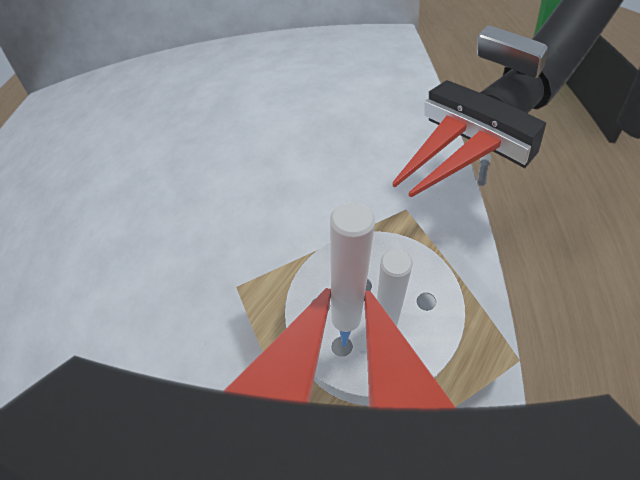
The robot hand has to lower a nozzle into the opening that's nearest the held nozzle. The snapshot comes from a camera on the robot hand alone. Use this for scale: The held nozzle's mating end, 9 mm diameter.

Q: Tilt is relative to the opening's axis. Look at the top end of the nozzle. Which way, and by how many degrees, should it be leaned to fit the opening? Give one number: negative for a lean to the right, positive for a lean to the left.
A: +4°
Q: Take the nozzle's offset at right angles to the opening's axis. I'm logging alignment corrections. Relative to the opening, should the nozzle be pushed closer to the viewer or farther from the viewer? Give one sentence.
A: It should be pushed farther from the viewer.
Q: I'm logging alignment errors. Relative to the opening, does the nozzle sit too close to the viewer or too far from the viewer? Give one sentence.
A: It sits too close to the viewer.
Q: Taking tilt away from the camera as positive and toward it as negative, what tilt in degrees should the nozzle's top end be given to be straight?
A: -3°
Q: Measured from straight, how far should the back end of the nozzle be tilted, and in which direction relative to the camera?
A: 3°, toward the camera
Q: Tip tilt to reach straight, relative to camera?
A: 3° away from the camera.
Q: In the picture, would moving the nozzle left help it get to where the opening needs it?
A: Yes
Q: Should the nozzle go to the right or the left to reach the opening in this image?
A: The left
